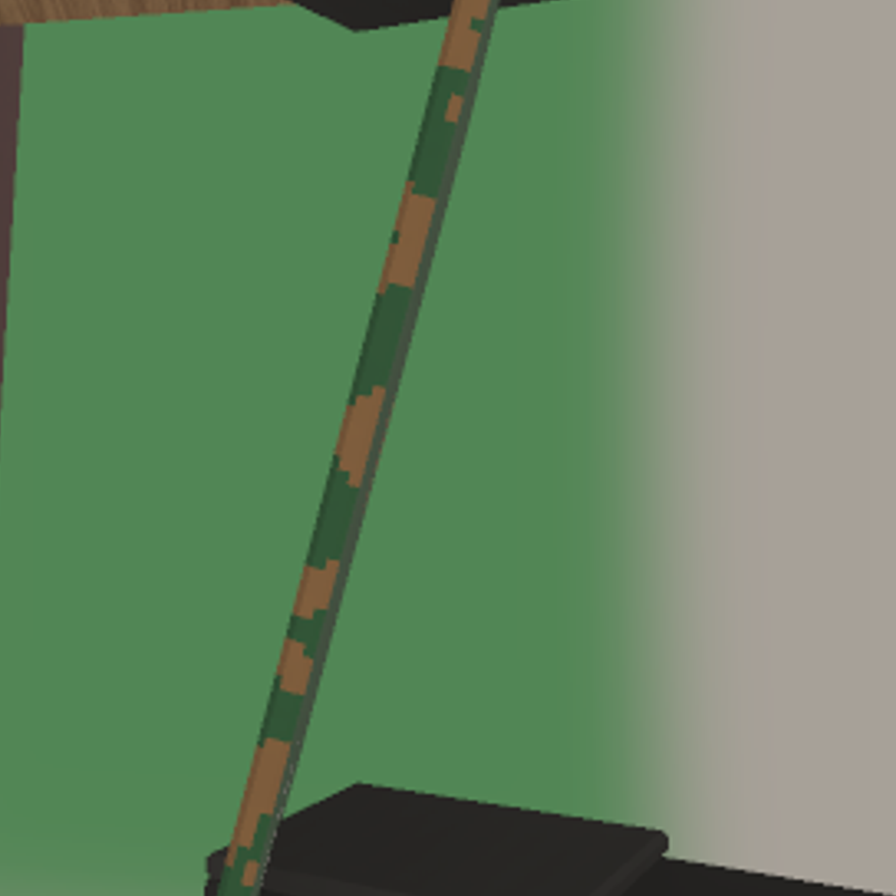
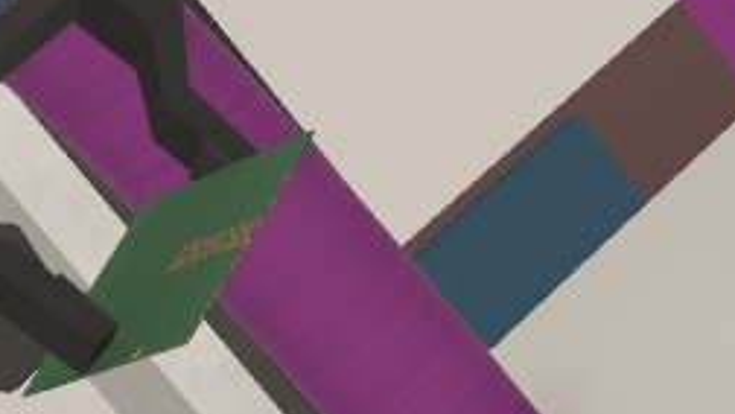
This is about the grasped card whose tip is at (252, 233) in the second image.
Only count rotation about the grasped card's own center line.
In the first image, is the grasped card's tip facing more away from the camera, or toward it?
Away
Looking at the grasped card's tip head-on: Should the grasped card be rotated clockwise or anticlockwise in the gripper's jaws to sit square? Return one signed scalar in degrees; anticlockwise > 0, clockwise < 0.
-15
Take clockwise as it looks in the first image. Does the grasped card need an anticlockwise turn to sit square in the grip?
Yes
